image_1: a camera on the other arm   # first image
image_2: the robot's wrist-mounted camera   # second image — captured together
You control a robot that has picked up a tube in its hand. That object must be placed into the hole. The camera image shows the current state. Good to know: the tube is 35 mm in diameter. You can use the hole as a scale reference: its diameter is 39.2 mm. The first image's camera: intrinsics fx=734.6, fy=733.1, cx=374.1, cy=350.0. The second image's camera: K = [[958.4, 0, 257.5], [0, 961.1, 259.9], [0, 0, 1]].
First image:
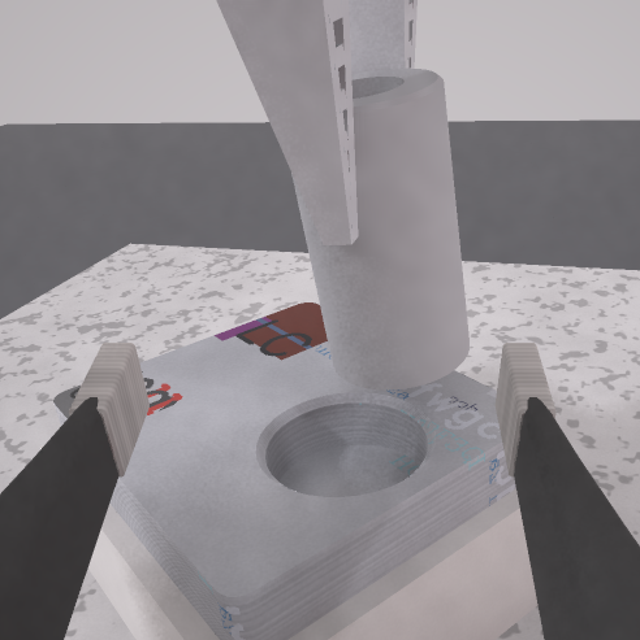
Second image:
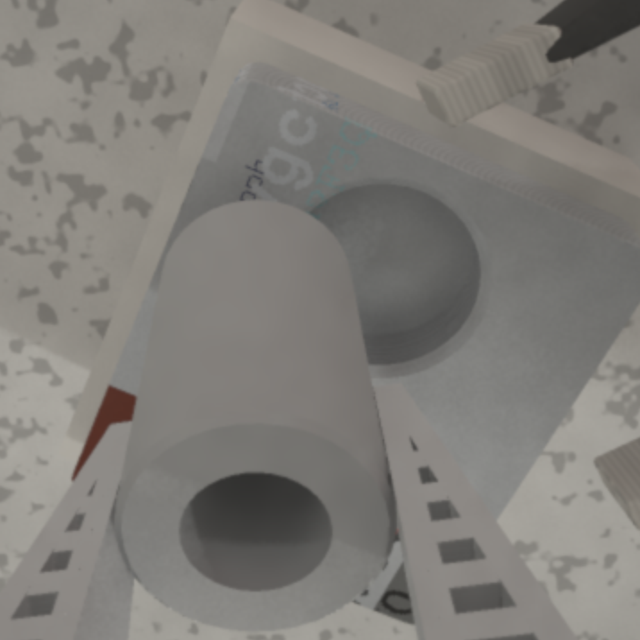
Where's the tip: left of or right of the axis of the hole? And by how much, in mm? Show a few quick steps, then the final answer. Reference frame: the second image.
Tip at [256, 288], hole at [380, 282]
Gap along the axis ≈ 13.4 mm
Pushed straight in, it lands at [262, 259]
Its miss has a component of 119.0 px left
Scale that way ≈ 5.12 px/mm
Offset = 119.0 / 5.12 = 23.2 mm
Answer: left, 23.2 mm

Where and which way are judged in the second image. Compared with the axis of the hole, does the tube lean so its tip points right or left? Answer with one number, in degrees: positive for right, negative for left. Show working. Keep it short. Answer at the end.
Tip at [256, 288]
50 mm back along its center line: [255, 459]
If it were straight, that would be at [222, 443]
The difference has a component of 33.5 px right
At about 7.33 px/mm, that's 33.5 / 7.33 = 4.6 mm
Its tail end leans asin(4.6 / 50) = 5° that way, so its tip points left
Answer: -5

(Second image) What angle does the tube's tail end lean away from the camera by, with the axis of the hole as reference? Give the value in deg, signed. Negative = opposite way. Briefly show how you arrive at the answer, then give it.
If it were straight, the tube would be seen about 25° from end-on
It's seen about 28° from end-on
Its tail end leans 28 - 25 = 3° away from the camera, so its tip points towards the camera
Answer: 3

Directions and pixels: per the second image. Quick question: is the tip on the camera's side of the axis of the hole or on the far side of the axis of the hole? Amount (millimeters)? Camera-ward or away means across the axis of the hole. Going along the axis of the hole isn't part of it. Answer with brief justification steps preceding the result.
The second image: tip at [256, 288], hole at [380, 282]
The first image: tip at [400, 350], hole at [346, 439]
Let g be the gap along the axis, d the offset away from the second image's camera, and s the offset to the right in the second image
s ≈ -23.3 mm
In the second image it looks -0.3 mm out along the axis: 0.41 g + 0.9 d + 0.13 s = -0.3
In the first image it looks 20.7 mm out along the axis: 0.82 g + 0.33 d - 0.46 s = 20.7
Solving: g = 13.4 mm, d = -3.1 mm
Answer: camera's side, 3.1 mm
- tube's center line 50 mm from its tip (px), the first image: [370, 156]
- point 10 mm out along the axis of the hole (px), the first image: [342, 403]
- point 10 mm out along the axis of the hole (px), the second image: [381, 304]
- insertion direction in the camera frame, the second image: [0.09, -0.39, 0.91]
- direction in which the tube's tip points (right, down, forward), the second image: [0.00, -0.44, 0.90]
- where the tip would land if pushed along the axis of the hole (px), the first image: [403, 395]
